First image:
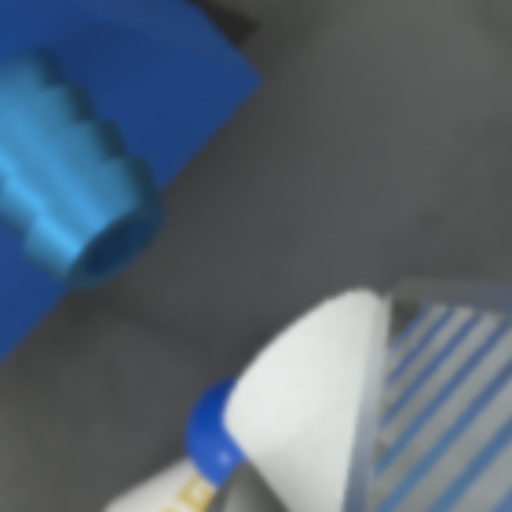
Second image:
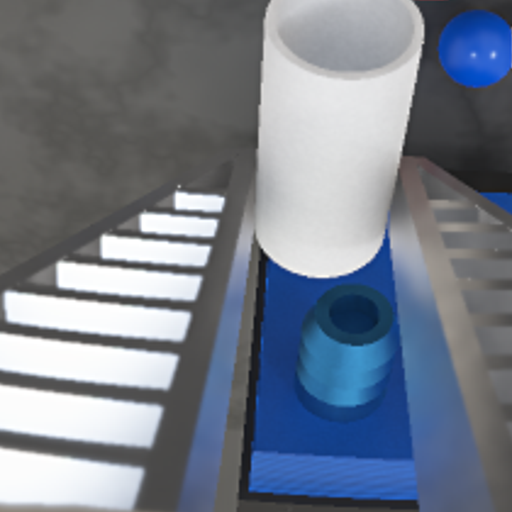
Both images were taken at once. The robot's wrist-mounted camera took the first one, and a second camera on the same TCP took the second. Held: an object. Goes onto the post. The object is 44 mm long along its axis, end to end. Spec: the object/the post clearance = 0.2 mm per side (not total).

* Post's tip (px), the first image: (117, 247)
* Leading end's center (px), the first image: (302, 360)
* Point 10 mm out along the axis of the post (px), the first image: (170, 314)
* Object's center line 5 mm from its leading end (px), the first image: (331, 397)
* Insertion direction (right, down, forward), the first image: [-0.64, -0.62, 0.45]
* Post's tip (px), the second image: (354, 314)
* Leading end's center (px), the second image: (319, 224)
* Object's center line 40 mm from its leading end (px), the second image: (342, 44)
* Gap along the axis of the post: 24 mm
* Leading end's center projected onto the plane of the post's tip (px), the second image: (307, 313)
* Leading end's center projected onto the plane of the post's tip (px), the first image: (163, 194)
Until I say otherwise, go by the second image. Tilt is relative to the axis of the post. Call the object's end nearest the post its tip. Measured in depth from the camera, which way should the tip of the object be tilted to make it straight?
Toward the camera
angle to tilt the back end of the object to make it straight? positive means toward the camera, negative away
-4°
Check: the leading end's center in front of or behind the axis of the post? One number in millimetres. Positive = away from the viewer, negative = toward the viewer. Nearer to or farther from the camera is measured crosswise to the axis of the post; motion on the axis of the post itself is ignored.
-1
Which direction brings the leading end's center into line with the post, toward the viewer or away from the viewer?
Away
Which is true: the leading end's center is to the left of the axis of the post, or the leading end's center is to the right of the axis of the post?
Left
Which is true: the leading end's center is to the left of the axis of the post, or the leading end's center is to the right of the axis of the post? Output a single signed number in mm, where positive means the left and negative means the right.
8
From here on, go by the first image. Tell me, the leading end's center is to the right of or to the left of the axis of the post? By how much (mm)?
Right, 8 mm
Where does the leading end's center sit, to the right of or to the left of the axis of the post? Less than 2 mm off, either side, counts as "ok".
Right
